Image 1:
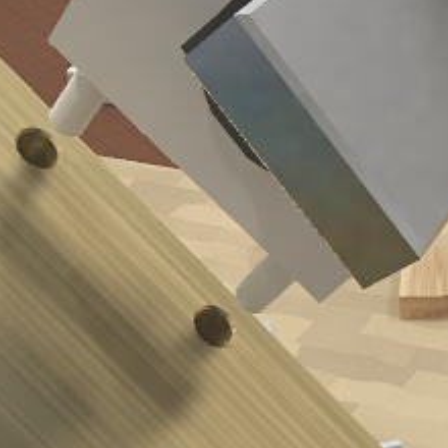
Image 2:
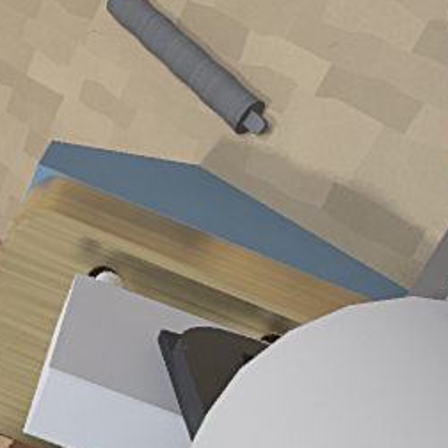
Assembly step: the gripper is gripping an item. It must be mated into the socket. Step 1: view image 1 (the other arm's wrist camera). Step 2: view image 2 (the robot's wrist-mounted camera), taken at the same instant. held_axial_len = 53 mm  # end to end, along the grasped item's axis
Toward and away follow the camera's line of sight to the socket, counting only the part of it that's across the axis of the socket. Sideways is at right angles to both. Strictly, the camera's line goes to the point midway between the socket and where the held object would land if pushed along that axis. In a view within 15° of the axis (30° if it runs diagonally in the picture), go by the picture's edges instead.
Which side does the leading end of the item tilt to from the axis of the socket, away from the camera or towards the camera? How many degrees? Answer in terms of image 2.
0°
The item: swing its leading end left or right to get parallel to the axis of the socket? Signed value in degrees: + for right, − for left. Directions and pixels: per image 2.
-1
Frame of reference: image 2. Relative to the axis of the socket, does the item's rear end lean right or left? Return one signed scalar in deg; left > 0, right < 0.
1
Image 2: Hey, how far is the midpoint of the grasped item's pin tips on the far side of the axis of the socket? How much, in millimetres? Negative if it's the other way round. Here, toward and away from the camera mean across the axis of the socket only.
-2
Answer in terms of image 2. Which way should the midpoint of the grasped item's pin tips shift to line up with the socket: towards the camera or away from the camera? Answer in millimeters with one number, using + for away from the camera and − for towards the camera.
2
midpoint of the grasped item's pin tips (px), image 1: (157, 212)
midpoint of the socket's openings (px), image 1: (127, 238)
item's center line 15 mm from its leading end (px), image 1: (207, 153)
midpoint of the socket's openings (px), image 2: (187, 316)
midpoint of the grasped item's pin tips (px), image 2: (196, 317)
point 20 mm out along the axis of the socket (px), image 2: (191, 358)
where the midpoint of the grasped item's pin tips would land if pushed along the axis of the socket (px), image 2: (195, 306)
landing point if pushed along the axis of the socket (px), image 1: (139, 233)
